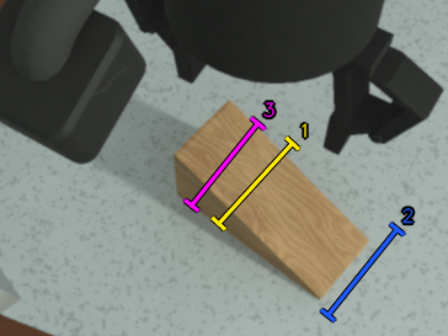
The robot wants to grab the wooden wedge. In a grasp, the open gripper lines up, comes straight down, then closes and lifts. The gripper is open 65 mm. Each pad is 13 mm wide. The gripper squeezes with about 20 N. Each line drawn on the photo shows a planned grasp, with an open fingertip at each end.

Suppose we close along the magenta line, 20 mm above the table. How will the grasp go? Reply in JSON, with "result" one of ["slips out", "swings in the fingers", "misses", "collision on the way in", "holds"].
{"result": "holds"}
